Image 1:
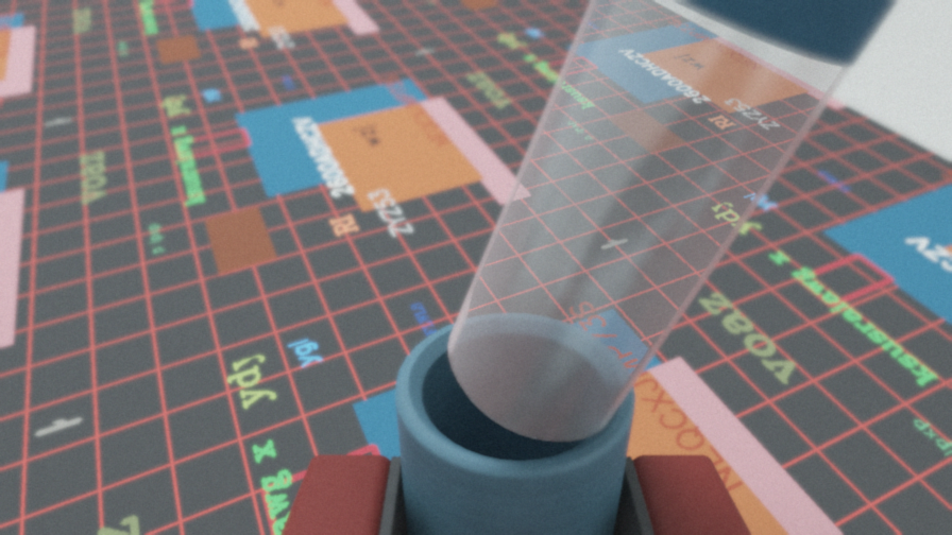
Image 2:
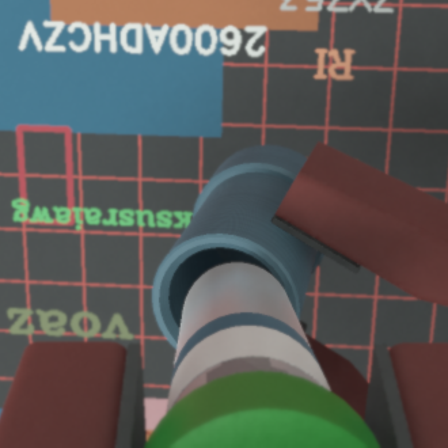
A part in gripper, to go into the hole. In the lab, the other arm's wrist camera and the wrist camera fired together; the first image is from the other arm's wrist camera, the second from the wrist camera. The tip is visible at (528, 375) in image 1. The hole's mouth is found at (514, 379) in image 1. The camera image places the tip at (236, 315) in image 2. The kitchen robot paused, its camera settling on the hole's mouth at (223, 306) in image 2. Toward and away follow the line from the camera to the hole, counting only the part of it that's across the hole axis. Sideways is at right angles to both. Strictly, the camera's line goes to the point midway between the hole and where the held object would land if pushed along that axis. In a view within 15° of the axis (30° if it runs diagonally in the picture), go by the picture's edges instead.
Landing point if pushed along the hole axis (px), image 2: (240, 308)
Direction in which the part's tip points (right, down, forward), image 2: [0.01, 0.03, 1.00]
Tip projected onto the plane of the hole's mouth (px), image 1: (527, 395)
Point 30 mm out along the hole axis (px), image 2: (168, 426)
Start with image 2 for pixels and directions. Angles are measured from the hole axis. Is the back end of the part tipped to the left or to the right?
right
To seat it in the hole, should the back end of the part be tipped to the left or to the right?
left
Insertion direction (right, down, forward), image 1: [0.00, 0.85, 0.52]
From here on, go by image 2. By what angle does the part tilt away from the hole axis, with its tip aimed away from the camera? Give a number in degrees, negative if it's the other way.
18
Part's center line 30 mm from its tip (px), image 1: (704, 53)
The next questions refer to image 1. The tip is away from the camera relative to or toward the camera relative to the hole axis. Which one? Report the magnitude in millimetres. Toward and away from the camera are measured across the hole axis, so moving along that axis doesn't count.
Toward, 2 mm
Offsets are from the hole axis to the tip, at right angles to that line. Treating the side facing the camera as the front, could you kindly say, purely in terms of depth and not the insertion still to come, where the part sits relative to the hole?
In front of it
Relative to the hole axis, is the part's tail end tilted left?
No
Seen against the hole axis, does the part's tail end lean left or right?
Right
